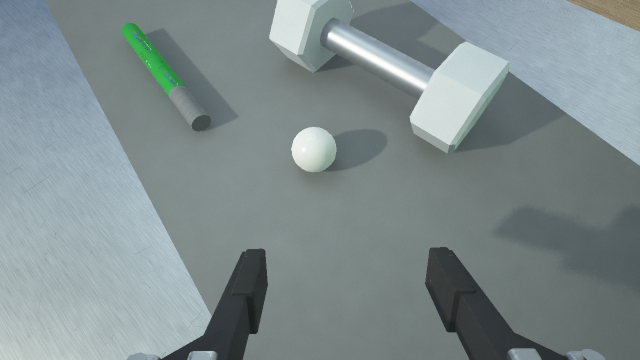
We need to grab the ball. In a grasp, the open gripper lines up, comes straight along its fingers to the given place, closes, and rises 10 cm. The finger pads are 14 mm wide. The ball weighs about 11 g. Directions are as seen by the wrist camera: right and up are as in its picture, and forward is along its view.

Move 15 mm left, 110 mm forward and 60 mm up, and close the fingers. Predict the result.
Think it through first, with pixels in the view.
Open fingertips: (270, 142) and (356, 142)
Their height above the table: 23 mm
Way in: clear.
The fingers overlap it by 13 mm from their tips.
Width at the pads: 30 mm
Once gripped, the pads press on it about 15° from head-on.
Weight: about 11 g
Center of mass: (314, 149)
The pads can hold that.
Answer: It's held firmly, and lifts cleanly.

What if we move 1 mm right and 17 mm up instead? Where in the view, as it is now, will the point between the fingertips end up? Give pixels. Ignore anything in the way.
(349, 222)

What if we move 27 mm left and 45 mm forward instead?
(288, 243)
